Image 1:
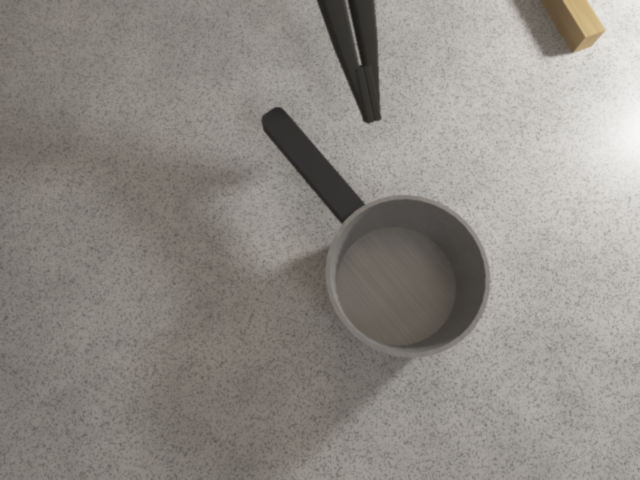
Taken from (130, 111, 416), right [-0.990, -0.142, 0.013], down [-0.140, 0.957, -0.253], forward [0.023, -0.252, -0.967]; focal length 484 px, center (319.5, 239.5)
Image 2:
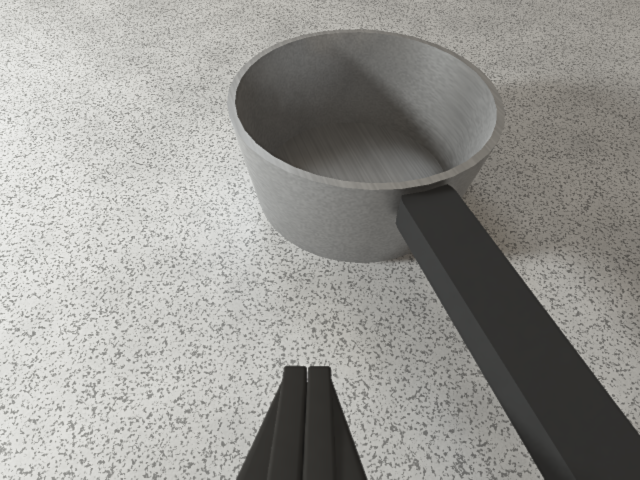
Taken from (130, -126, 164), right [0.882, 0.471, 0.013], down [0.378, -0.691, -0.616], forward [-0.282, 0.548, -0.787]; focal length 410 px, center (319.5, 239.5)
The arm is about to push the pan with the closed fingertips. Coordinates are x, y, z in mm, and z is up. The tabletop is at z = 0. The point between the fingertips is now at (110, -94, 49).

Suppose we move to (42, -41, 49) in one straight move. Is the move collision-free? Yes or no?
Yes

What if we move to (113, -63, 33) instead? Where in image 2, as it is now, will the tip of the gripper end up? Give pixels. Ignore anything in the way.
(357, 328)

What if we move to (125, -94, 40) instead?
(354, 423)

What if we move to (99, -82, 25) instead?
(295, 366)

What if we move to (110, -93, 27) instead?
(309, 407)

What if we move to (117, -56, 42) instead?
(379, 305)

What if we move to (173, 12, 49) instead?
(590, 216)

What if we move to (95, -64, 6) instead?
(311, 340)
